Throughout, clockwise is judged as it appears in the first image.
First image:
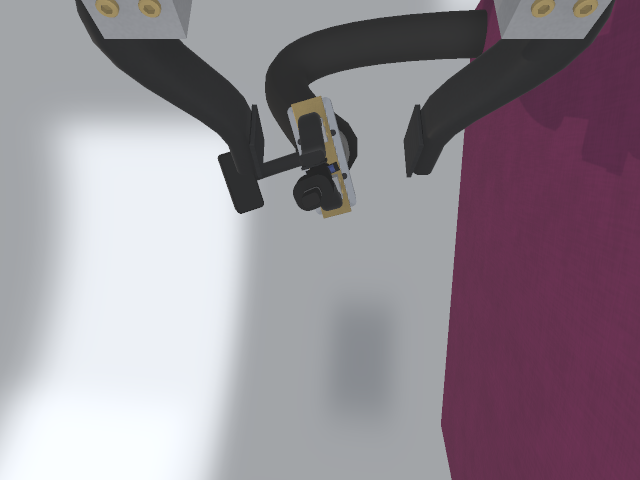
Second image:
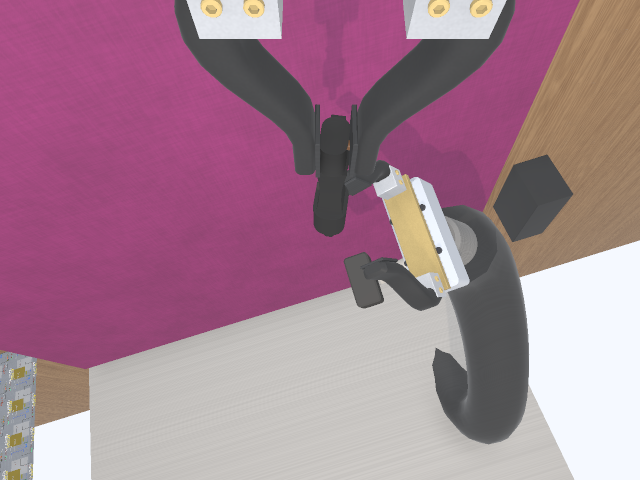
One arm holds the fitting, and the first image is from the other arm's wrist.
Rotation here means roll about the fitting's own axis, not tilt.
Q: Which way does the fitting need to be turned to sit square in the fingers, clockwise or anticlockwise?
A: clockwise

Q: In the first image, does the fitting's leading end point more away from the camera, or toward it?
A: toward
